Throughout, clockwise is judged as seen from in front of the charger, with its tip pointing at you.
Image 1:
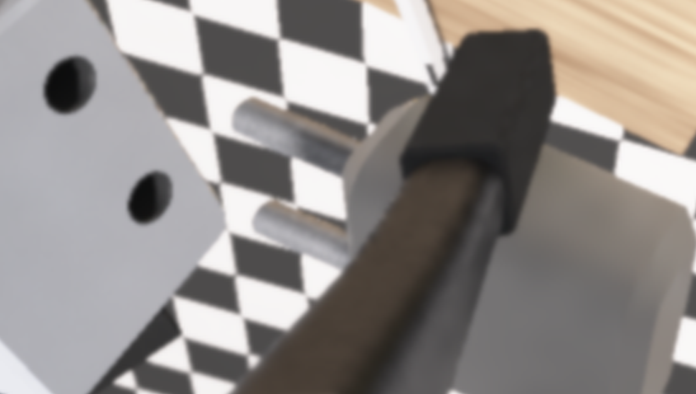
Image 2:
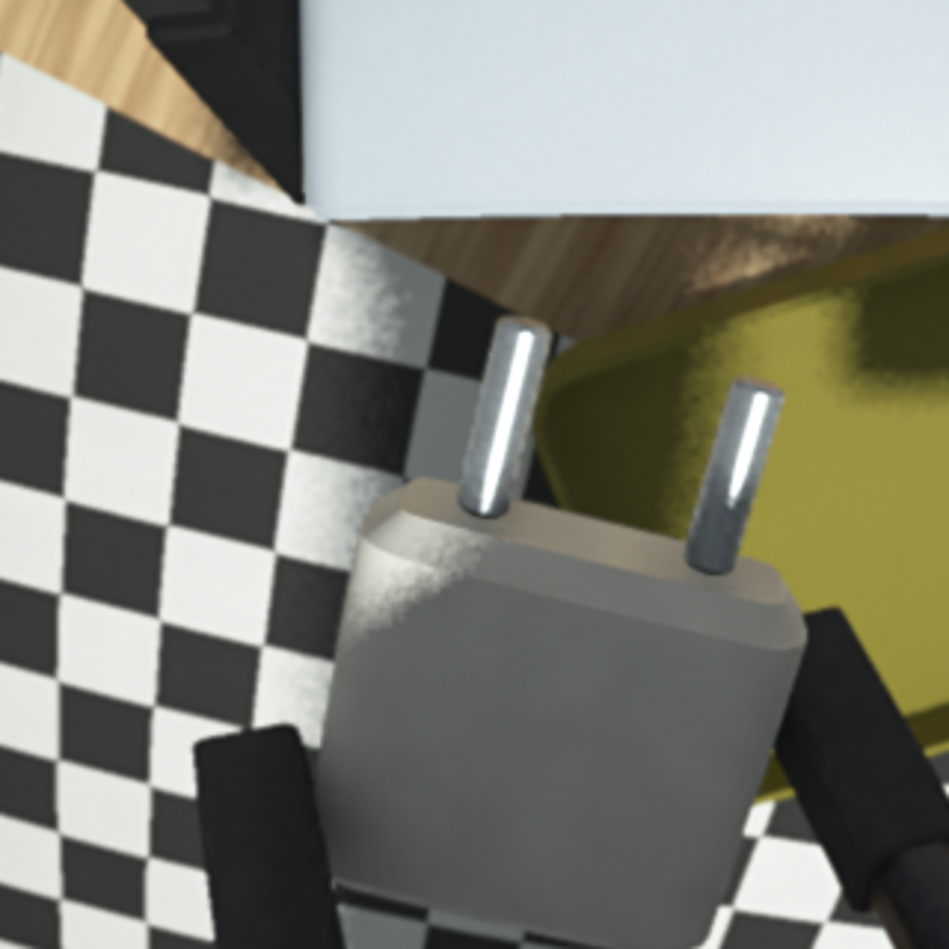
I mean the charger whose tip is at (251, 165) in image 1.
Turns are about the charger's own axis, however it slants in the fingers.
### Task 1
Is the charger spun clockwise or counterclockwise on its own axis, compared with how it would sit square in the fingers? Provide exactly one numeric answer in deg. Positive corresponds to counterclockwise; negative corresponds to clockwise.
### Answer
-18
